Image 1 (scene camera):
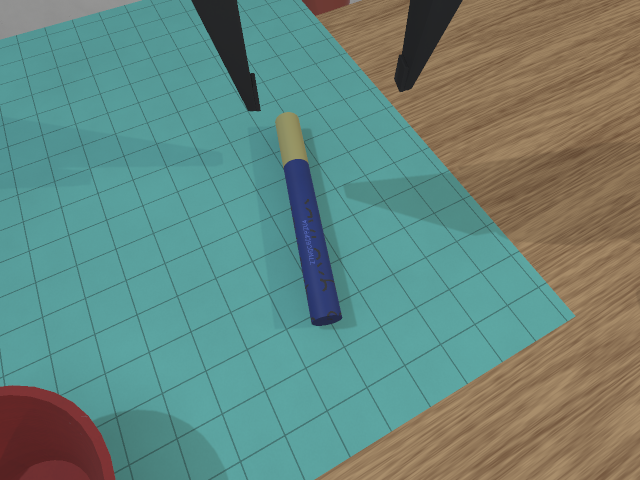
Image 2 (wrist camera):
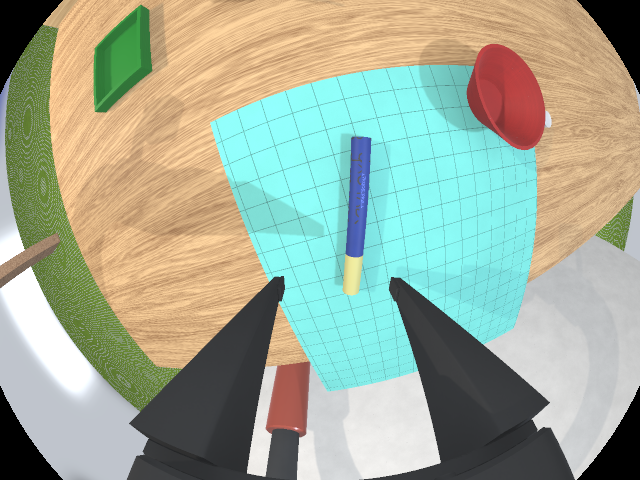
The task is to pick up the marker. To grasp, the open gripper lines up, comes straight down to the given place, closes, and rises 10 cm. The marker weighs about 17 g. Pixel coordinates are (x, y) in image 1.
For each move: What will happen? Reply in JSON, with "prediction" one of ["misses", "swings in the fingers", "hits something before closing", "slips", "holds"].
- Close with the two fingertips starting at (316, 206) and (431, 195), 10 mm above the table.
{"prediction": "hits something before closing"}
